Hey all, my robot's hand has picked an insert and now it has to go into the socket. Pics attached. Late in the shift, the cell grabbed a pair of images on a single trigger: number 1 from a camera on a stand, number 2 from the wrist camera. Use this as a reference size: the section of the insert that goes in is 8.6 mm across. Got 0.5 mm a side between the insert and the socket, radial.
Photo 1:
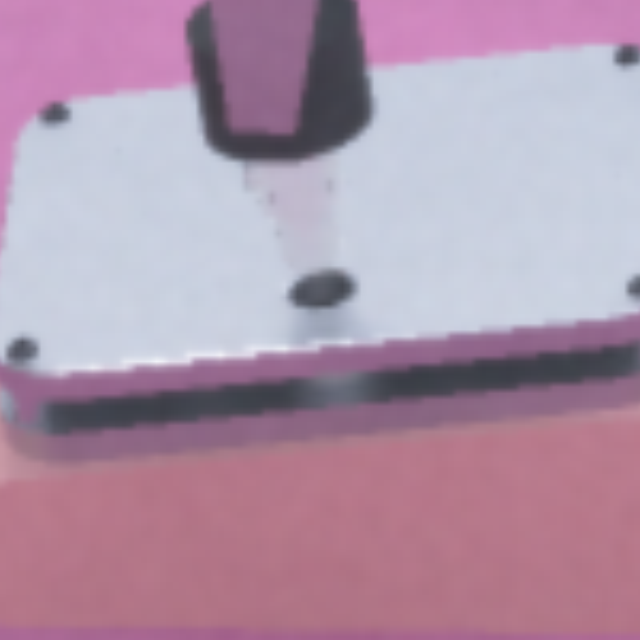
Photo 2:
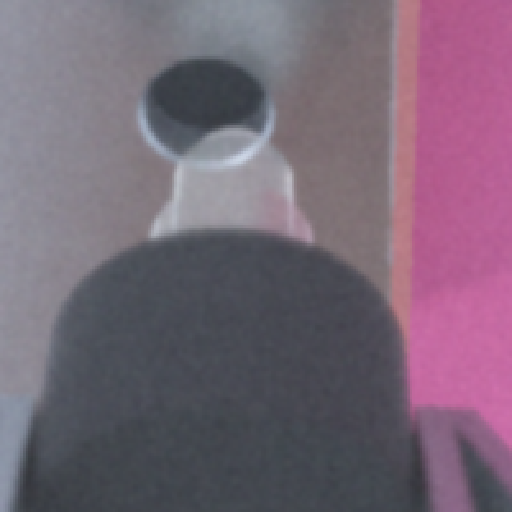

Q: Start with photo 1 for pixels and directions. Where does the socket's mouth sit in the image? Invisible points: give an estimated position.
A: (322, 288)
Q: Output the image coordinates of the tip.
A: (312, 264)
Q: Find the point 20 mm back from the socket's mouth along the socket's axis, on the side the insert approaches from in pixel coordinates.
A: (303, 162)
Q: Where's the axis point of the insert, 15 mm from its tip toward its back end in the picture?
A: (297, 169)
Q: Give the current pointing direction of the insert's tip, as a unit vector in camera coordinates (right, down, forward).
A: [0.12, 0.87, 0.48]
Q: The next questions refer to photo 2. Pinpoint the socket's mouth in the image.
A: (206, 114)
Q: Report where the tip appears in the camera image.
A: (234, 159)
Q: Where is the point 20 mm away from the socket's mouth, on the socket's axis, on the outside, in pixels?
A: (198, 280)
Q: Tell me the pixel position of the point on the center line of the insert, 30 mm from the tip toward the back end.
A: (224, 449)
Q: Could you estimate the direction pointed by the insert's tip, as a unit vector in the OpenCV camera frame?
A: [0.02, -0.63, 0.78]
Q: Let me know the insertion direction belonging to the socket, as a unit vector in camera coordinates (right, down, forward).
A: [0.01, -0.61, 0.79]
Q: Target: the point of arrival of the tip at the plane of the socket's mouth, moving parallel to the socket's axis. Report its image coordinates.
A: (235, 119)
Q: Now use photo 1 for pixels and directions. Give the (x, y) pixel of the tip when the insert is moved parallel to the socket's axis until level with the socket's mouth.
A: (317, 297)
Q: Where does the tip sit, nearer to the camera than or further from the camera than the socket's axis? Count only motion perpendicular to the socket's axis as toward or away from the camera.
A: Nearer
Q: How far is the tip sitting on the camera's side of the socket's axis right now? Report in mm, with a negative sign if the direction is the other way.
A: 2.1
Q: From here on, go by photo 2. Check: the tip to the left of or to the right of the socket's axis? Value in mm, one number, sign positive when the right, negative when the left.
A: 2.2
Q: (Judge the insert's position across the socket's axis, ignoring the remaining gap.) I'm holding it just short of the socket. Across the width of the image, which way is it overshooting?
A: To the right.
